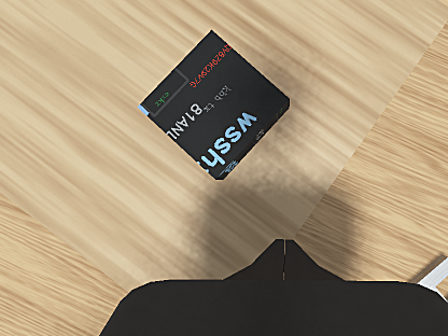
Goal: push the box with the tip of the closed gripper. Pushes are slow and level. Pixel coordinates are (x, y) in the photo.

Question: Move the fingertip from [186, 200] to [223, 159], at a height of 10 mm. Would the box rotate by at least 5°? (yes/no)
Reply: yes
